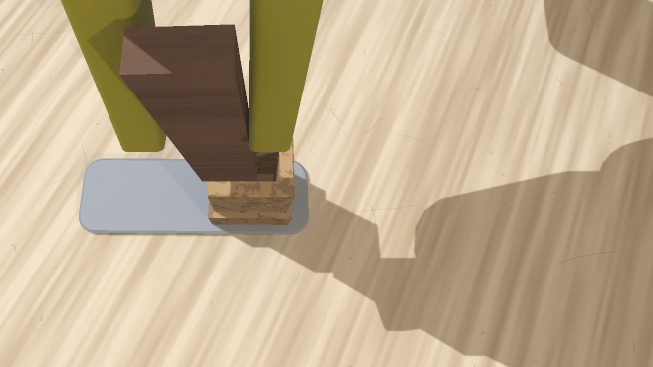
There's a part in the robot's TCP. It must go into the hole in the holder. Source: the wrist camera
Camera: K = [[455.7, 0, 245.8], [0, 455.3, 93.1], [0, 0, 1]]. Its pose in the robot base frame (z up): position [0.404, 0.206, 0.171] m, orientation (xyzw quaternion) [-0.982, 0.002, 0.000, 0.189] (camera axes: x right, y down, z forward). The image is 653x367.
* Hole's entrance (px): (251, 166)
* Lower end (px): (229, 168)
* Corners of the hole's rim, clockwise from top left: (223, 151), (278, 151), (279, 181), (222, 181)
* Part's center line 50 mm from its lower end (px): (195, 90)
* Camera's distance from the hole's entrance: 12.2 cm
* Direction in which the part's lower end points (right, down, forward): [0.06, 0.37, 0.93]
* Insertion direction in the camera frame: [0.00, 0.37, 0.93]
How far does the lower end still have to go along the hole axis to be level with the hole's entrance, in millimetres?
Can't tell exactly from nearly end-on: roughly 5 to 18 mm. A side view would help.
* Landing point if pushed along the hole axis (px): (230, 177)
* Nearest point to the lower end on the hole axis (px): (251, 157)
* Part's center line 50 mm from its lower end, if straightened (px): (217, 91)
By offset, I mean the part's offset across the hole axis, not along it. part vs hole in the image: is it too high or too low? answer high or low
low
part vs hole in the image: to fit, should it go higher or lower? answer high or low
high
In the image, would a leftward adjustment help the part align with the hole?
No
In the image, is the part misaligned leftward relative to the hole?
Yes
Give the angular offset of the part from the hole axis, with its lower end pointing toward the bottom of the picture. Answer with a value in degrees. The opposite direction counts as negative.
0
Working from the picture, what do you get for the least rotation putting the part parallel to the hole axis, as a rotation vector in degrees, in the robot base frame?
[0, 4, 0]
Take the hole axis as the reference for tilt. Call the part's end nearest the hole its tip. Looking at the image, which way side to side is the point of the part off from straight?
Right
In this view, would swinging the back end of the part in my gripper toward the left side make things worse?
Yes
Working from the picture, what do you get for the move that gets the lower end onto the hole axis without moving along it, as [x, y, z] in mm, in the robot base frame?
[5.3, 2.8, 0.0]
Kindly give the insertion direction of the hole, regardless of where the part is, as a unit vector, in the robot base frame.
[0.00, 0.00, -1.00]
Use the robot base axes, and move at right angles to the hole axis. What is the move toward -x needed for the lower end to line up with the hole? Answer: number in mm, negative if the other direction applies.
-5.3
